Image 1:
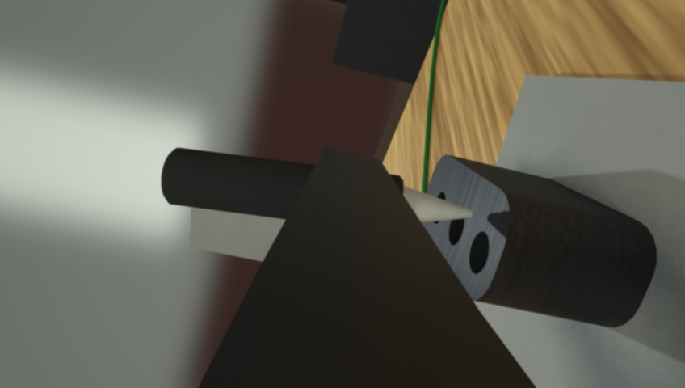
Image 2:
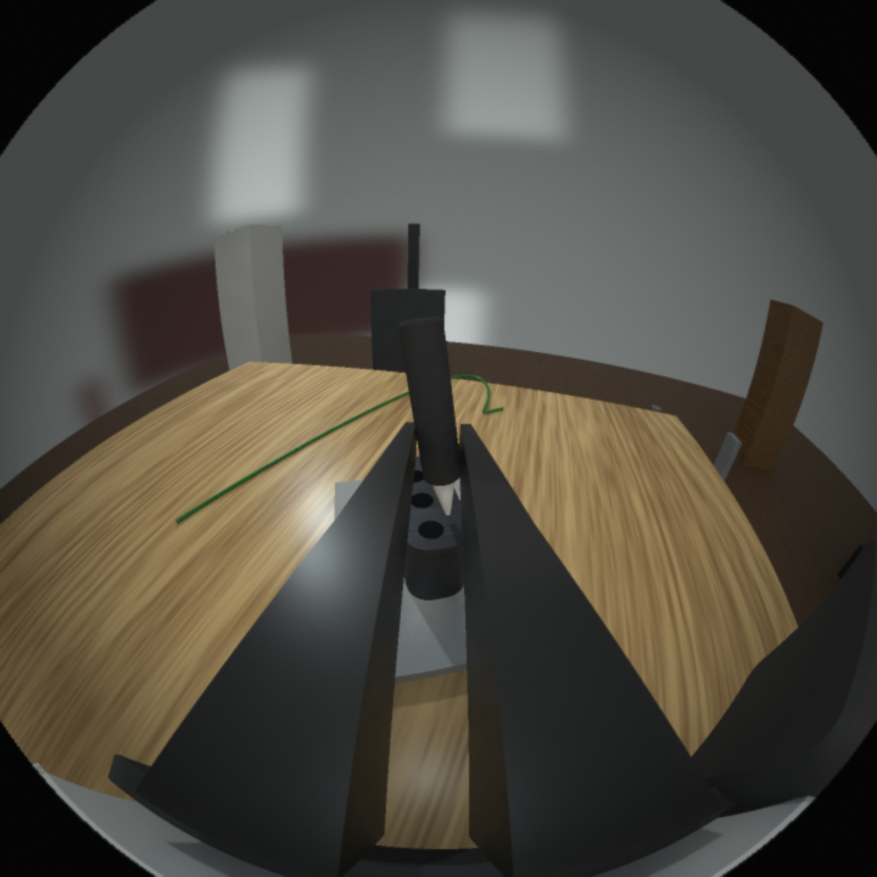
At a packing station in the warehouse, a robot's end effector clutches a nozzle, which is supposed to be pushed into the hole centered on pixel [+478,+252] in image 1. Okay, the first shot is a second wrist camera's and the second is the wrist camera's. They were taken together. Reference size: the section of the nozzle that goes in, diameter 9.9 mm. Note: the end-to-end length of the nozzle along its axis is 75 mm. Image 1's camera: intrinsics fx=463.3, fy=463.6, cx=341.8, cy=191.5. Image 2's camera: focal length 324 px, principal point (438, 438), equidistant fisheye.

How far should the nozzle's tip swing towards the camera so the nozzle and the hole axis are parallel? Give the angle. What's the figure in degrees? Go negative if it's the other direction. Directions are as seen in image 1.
-9

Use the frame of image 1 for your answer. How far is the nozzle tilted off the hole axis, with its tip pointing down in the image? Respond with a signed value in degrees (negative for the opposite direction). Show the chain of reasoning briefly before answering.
Tip at (471, 214)
50 mm back along its center line: (270, 188)
If it were straight, that would be at (270, 169)
The difference has a component of 17.6 px down in the image
At about 4.14 px/mm, that's 17.6 / 4.14 = 4.3 mm
Its rear end leans asin(4.3 / 50) = 5° that way, so its tip points up in the image
So: -5

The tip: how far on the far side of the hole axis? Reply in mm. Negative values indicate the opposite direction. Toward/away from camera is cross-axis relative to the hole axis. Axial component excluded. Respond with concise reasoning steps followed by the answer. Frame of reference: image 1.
Image 1: tip at (471, 214), hole at (478, 252)
Image 2: tip at (447, 513), hole at (431, 529)
Let g be the gap along the axis, d the offset away from image 1's camera, and s the offset downward in image 1
s ≈ -8.8 mm
In image 1 it looks 3.5 mm out along the axis: 0.91 g + 0.41 d + 0.02 s = 3.5
In image 2 it looks 6.7 mm across the axis (right is positive): -0.48 d - 0.88 s = 6.7
Solving: g = 3.1 mm, d = 2.2 mm
So: 2.2
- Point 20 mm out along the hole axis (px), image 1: (400, 235)
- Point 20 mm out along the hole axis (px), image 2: (431, 490)
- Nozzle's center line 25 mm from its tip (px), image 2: (440, 460)
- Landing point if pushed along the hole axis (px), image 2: (447, 519)
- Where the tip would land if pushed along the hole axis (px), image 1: (482, 216)

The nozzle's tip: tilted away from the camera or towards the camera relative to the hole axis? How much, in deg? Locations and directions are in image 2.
5 deg towards

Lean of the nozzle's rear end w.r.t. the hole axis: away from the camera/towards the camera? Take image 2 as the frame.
Away

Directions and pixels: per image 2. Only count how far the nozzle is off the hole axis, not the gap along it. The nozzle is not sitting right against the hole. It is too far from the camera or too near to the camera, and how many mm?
Too far from the camera, by 6.3 mm.
